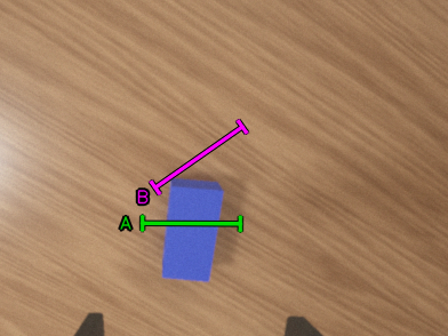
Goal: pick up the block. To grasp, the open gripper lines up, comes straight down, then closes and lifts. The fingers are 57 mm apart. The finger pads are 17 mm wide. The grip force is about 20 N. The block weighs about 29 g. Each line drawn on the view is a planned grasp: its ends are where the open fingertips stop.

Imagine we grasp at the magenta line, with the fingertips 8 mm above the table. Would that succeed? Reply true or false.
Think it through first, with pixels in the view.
Open fingertips: [155, 187] and [242, 126]
Way in: clear.
The fingers overlap it by 13 mm from their tips.
They only catch its edge, so the first finger pushes it aside.
Answer: false
